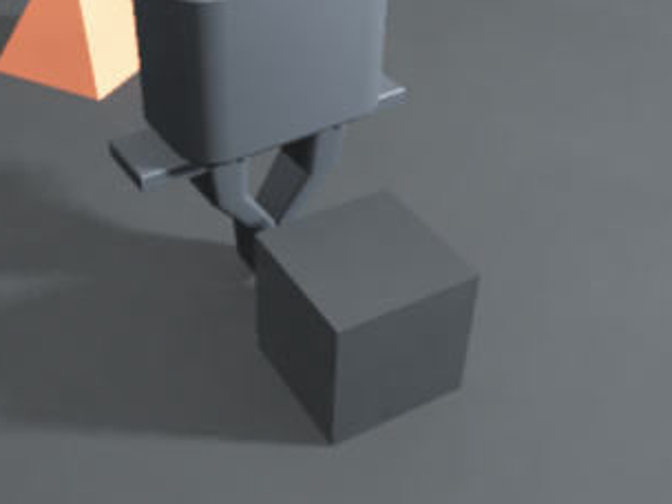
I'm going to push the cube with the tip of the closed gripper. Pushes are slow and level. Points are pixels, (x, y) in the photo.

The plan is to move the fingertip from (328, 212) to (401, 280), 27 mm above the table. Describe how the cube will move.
It slides, and turns clockwise by about 30° (seen from above).
